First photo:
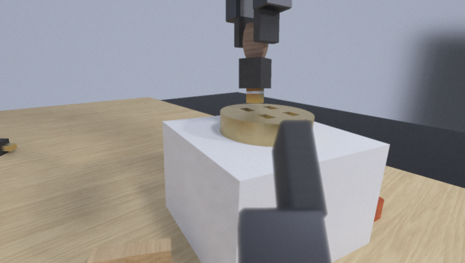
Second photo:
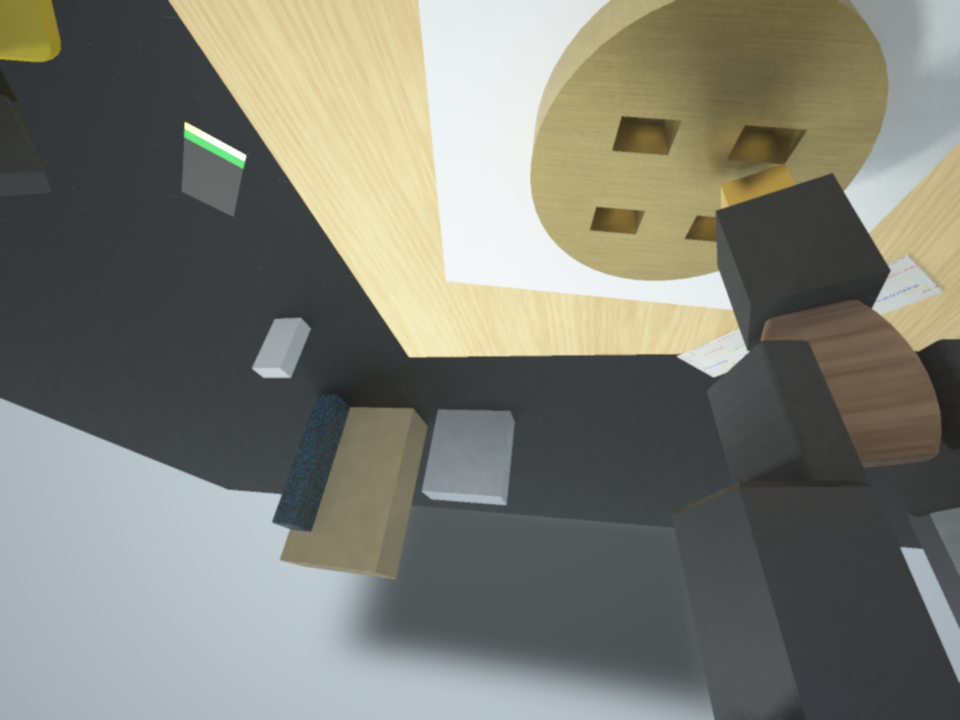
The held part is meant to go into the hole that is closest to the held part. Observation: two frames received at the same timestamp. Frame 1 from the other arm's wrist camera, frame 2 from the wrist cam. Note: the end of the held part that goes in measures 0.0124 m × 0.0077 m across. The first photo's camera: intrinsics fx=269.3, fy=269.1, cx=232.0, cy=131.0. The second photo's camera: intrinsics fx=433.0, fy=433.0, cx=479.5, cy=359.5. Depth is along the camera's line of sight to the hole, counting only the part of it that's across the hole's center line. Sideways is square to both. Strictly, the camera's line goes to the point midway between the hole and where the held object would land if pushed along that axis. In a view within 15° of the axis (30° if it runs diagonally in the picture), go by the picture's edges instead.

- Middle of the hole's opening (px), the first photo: [247, 109]
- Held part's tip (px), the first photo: [254, 103]
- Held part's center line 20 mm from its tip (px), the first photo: [255, 78]
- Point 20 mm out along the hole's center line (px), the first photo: [248, 85]
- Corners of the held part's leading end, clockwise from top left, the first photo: [246, 103], [250, 102], [263, 102], [259, 103]
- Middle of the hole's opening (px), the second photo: [765, 145]
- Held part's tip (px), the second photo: [750, 187]
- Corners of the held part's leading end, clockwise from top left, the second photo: [721, 184], [782, 163], [779, 189], [722, 207]
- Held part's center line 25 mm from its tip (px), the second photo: [789, 273]
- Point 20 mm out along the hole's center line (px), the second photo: [786, 206]
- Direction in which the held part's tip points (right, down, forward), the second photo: [-0.01, -0.88, 0.48]
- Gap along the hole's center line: 5 mm
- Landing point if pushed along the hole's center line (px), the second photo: [746, 172]
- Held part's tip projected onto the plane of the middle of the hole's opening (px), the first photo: [254, 109]
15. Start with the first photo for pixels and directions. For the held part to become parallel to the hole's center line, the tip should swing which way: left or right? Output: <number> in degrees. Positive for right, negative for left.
-3
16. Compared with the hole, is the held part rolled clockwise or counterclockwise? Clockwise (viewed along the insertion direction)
Counterclockwise
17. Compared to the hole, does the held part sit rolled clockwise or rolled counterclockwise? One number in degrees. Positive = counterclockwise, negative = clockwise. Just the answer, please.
+27
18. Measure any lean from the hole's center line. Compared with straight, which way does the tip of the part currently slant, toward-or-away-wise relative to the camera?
Toward the camera
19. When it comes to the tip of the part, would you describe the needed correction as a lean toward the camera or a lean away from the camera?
Away
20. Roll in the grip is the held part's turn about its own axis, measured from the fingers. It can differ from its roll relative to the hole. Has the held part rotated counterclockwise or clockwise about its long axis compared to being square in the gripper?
Counterclockwise
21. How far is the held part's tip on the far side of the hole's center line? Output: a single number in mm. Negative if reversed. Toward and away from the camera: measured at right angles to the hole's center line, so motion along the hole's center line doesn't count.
+3
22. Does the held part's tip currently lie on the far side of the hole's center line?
Yes
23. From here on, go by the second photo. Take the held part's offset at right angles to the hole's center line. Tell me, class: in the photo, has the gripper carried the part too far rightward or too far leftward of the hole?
It has carried it too far leftward.
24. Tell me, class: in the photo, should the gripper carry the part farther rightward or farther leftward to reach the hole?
It should carry it farther rightward.
